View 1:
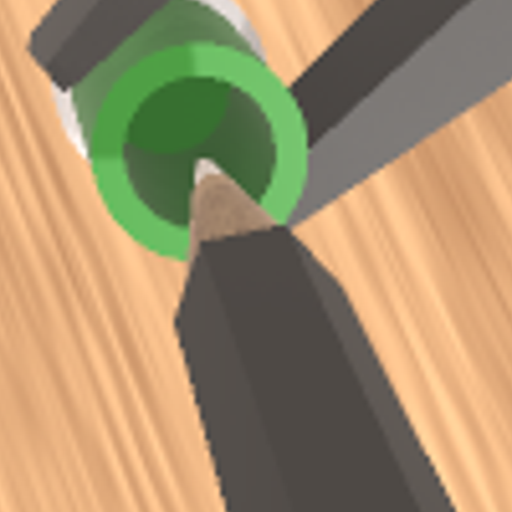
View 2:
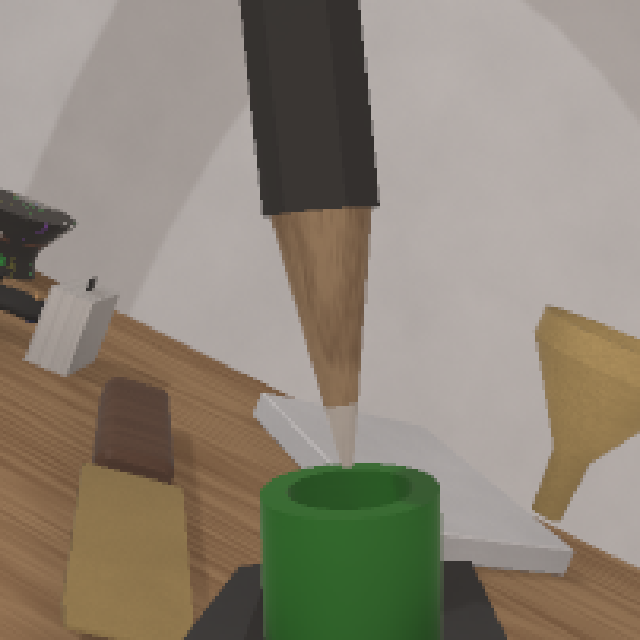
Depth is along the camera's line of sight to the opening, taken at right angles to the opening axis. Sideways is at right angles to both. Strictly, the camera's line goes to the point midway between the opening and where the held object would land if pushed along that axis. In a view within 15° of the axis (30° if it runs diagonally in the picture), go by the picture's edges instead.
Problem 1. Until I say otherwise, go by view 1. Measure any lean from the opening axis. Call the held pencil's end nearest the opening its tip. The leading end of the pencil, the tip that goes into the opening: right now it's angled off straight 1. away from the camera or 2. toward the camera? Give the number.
2

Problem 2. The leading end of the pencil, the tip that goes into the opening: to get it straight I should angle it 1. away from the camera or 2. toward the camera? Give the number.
1

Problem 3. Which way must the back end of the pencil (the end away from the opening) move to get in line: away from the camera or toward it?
Toward it
